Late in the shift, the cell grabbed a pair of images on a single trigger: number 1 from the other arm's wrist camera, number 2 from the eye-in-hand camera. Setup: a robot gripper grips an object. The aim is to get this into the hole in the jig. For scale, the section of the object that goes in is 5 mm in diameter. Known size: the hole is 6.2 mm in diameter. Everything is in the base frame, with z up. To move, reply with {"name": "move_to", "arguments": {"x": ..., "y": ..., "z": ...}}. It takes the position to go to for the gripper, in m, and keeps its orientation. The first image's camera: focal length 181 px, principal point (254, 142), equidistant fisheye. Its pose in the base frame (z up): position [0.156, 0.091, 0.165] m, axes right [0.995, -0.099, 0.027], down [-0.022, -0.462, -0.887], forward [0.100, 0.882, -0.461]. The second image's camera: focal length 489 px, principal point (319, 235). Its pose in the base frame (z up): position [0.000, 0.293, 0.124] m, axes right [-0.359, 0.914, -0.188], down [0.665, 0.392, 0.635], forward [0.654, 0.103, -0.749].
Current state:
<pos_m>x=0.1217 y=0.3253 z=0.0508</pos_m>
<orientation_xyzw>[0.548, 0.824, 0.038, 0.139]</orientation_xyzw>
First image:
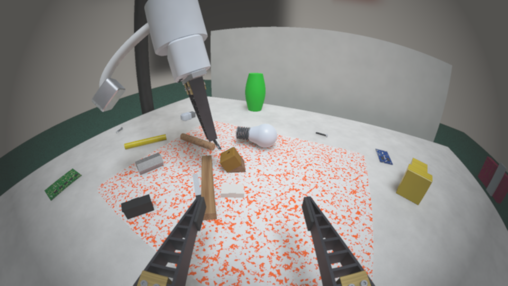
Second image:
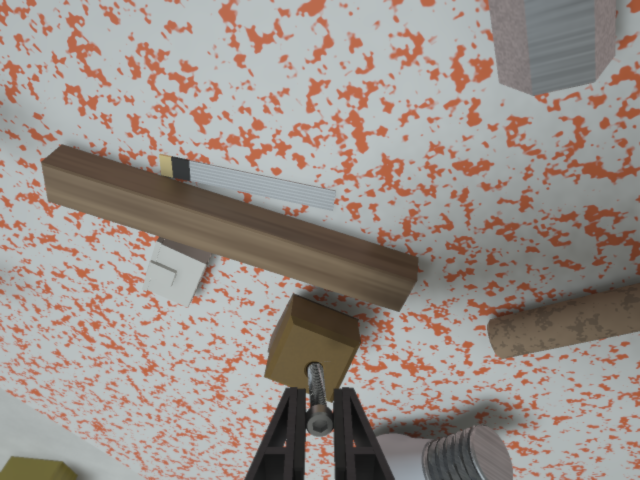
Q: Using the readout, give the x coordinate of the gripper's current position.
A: 0.1217 m
